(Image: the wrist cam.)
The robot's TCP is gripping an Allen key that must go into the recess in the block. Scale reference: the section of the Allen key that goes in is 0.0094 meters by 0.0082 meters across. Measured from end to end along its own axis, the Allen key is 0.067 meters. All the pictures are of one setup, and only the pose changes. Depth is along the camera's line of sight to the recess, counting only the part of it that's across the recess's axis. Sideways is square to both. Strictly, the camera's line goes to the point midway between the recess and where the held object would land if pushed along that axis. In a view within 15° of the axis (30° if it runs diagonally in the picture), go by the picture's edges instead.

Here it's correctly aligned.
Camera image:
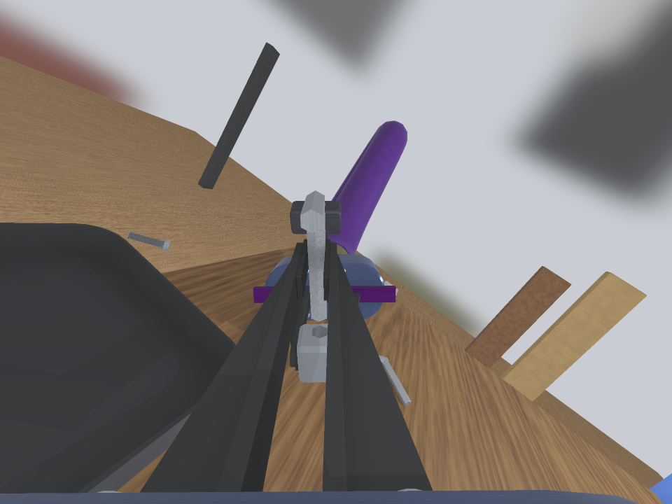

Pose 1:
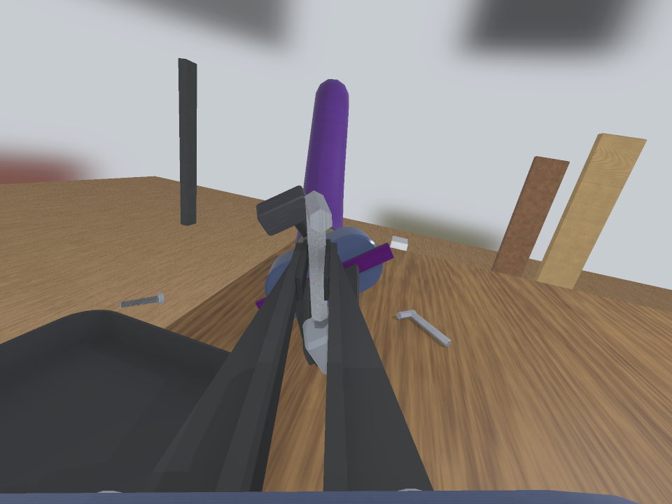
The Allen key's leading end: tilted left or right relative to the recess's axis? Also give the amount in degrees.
left, 22°
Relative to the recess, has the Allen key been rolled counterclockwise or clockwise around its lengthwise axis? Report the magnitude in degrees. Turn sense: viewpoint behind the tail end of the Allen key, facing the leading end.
clockwise, 1°
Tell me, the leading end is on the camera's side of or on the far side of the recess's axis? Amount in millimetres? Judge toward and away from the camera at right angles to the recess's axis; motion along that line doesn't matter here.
far side, 1.7 mm

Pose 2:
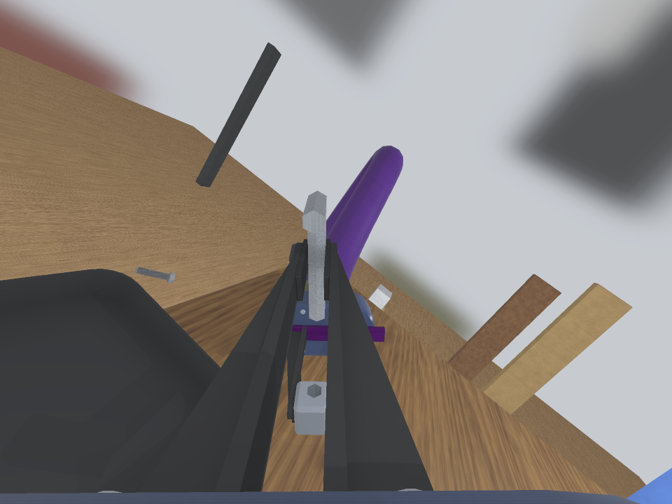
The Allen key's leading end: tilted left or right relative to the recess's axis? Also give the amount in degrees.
0°
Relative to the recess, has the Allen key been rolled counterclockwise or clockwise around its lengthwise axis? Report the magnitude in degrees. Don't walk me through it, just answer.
0°
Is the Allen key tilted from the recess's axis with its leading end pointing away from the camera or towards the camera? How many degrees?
0°
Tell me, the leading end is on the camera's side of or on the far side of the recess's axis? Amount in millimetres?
far side, 0.1 mm

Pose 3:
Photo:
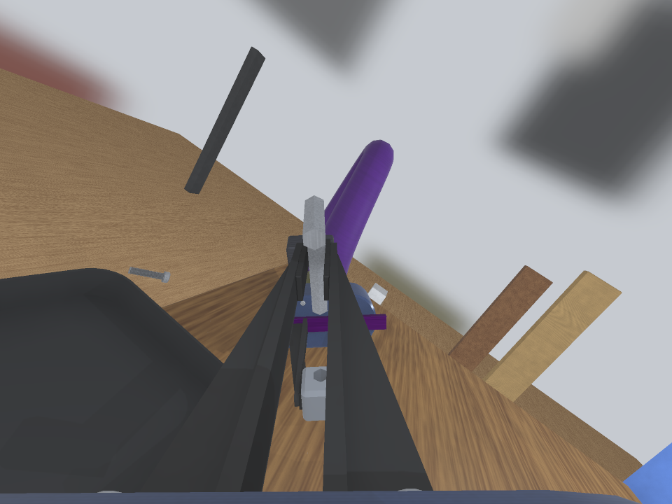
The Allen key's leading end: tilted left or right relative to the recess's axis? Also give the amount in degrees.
right, 1°
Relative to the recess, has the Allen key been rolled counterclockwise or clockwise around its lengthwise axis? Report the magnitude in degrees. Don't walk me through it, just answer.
0°
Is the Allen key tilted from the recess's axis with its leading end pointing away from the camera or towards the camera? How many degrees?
away, 11°
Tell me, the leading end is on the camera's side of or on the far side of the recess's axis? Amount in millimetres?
far side, 4.2 mm

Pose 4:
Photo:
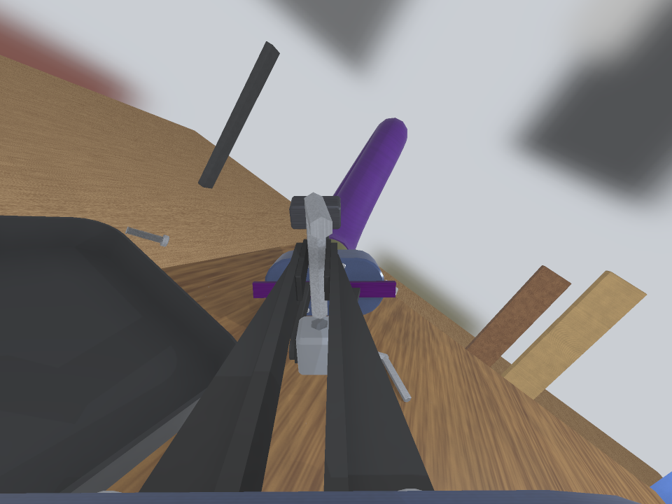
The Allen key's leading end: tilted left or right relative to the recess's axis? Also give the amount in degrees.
0°
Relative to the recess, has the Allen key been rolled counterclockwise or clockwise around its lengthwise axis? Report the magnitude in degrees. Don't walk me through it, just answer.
counterclockwise, 10°
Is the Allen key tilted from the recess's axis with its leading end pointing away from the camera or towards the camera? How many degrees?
away, 4°
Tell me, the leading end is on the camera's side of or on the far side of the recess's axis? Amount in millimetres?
far side, 1.9 mm

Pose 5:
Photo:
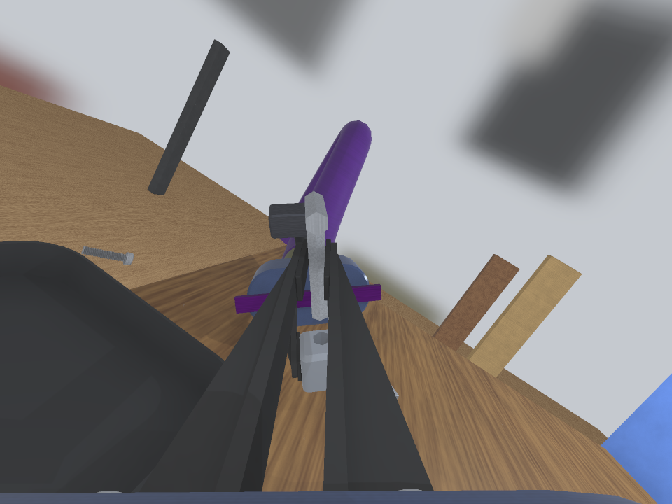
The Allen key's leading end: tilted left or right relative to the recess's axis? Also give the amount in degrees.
right, 1°
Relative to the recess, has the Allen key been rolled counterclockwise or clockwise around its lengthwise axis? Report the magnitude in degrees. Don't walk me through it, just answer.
clockwise, 2°
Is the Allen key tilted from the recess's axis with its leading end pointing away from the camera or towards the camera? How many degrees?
away, 2°
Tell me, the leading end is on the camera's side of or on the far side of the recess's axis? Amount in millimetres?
far side, 6.6 mm

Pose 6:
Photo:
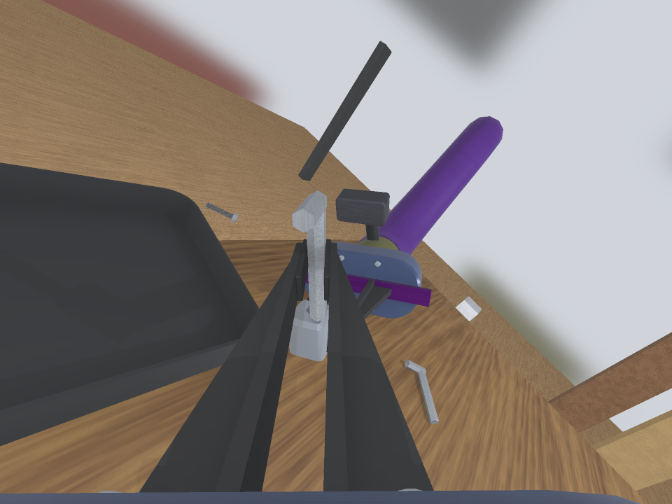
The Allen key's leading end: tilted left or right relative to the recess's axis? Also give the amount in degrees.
0°
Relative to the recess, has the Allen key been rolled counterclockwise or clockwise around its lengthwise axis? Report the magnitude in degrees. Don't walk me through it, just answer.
counterclockwise, 10°
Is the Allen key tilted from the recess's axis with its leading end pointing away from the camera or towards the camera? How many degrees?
0°
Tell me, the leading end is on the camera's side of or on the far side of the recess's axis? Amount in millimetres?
camera's side, 7.2 mm

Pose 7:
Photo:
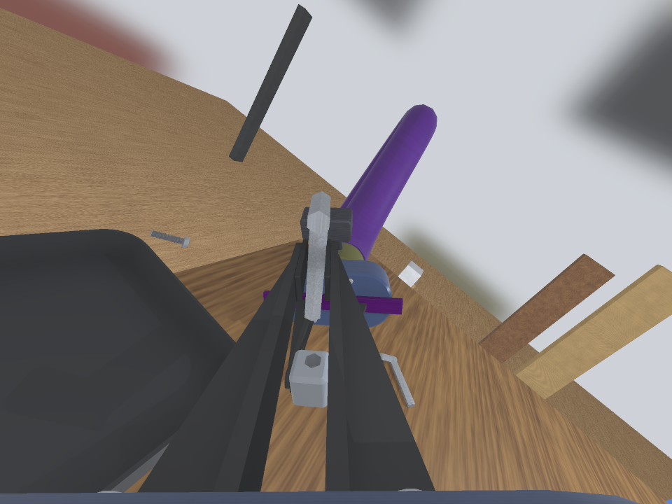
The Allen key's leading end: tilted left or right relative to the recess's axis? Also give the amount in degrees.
left, 7°
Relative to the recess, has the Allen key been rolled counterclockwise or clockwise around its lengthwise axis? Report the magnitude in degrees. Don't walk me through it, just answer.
counterclockwise, 6°
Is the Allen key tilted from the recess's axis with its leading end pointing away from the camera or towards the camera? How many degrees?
towards, 4°
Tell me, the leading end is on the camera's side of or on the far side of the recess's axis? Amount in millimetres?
far side, 5.7 mm
